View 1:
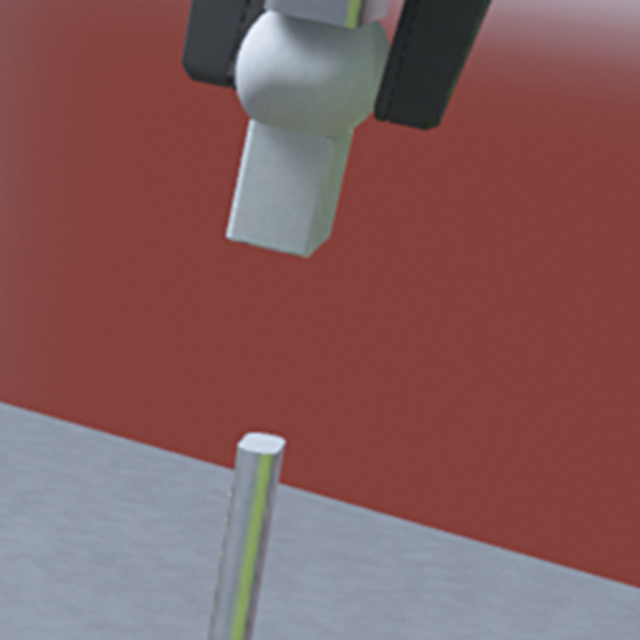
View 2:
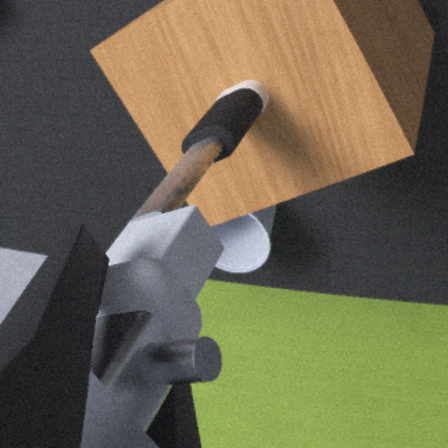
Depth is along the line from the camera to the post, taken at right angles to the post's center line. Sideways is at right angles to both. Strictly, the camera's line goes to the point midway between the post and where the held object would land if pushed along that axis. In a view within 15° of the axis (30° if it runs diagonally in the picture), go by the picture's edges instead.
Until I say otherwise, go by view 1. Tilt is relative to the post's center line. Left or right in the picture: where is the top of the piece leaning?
Right
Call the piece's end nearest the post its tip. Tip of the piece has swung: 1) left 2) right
1
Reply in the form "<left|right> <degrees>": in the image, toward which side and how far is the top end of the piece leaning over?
right 3
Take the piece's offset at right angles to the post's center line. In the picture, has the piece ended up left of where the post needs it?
Yes
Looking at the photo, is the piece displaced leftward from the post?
Yes
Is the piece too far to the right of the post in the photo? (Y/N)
N
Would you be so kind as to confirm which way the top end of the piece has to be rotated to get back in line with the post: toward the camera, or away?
Away
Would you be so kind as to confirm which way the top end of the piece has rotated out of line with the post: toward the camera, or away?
Toward
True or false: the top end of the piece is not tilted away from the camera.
True
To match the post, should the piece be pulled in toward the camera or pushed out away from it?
Pulled in
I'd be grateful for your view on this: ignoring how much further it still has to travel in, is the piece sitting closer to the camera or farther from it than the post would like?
farther
